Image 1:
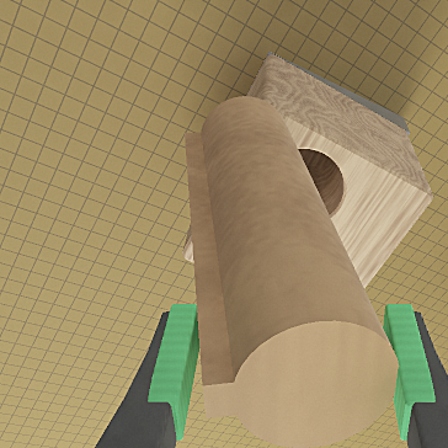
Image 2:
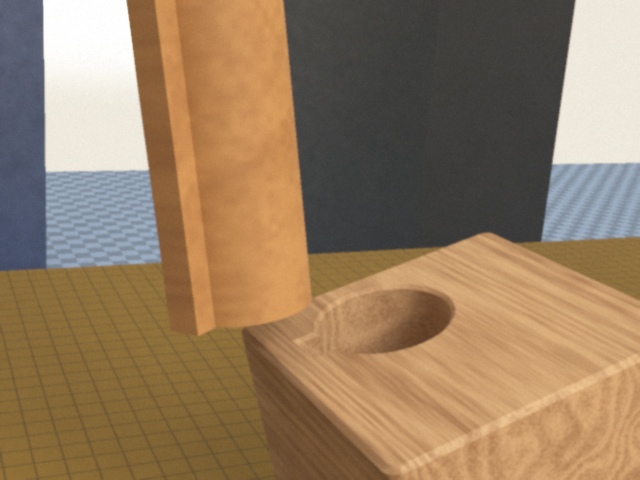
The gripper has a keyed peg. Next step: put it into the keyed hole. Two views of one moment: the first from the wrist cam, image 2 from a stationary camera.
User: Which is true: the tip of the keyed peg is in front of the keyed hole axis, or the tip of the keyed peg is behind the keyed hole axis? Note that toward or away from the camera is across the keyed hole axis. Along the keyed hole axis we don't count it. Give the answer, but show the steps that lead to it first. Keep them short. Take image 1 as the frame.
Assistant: Image 1: leading end at [244, 140], keyed hole at [302, 189]
Image 2: leading end at [244, 304], keyed hole at [383, 316]
Let g be the gap along the axis, d the offset away from image 1's camera, and s the offset to the right in image 1
s ≈ -23.4 mm
In image 1 it looks -18.4 mm out along the axis: 0.43 g + 0.9 d + 0.1 s = -18.4
In image 2 it looks 8.4 mm out along the axis: 0.88 g - 0.29 d + 0.37 s = 8.4
Solving: g = 11.7 mm, d = -23.4 mm
Answer: In front
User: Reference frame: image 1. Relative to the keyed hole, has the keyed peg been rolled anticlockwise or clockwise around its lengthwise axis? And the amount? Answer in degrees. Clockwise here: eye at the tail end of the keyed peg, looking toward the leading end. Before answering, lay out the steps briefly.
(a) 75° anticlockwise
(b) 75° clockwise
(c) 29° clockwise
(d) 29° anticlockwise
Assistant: Across its leading end, its midline runs from [193, 144] to [295, 137]
Matched to the keyed hole, that would run from [197, 118] to [289, 161]
So it's rolled about 29° anticlockwise
Answer: d
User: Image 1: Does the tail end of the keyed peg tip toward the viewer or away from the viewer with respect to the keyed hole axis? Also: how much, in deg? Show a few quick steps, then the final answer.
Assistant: If it were straight, the keyed peg would be seen about 22° from end-on
It's seen about 21° from end-on
Its tail end leans 22 - 21 = 1° toward the viewer, so its leading end points away from the viewer
Answer: Toward, 1°
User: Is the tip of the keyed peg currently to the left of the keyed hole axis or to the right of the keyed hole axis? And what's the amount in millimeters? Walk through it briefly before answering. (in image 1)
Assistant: Leading end at [244, 140], keyed hole at [302, 189]
Gap along the axis ≈ 11.5 mm
Pushed straight in, it lands at [246, 129]
Its miss has a component of 59.0 px to the left
Scale that way ≈ 2.52 px/mm
Offset = 59.0 / 2.52 = 23.4 mm
Answer: Left, 23.4 mm
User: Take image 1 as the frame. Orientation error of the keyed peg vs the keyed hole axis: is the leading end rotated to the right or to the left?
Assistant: Left
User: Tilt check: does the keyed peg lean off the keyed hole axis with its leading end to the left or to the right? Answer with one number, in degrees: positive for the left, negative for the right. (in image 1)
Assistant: 9
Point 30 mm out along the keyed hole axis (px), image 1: [304, 224]
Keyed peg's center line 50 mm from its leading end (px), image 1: [262, 199]
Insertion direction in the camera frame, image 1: [0.00, -0.58, 0.81]
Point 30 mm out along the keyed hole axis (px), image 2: [365, 207]
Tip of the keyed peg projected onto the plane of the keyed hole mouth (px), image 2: [254, 344]
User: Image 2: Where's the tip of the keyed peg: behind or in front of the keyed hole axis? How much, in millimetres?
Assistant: In front, 1.0 mm
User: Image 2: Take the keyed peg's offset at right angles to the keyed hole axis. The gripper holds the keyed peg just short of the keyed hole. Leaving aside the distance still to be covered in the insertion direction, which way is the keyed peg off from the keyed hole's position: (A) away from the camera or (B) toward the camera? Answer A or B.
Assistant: B
